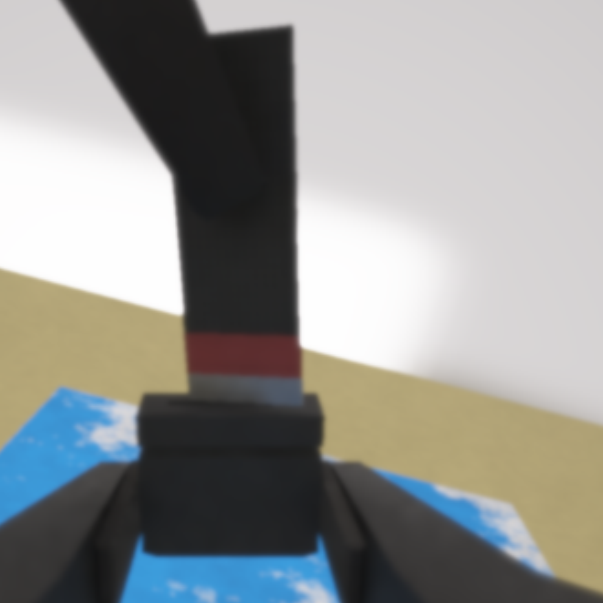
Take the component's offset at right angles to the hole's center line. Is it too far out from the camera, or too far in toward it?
Too far in toward the camera, 1.6 mm.

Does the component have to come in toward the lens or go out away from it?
out

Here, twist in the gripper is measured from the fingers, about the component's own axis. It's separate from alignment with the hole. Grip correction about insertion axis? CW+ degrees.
-19°

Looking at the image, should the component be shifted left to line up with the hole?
Yes

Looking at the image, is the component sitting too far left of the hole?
No

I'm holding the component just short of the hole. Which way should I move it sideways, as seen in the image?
Left.

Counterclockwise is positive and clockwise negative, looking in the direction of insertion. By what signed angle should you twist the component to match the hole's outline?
+19°

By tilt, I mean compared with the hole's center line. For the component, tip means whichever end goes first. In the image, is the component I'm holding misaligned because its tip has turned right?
Yes

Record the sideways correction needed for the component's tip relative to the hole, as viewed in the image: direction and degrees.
Left, 3°
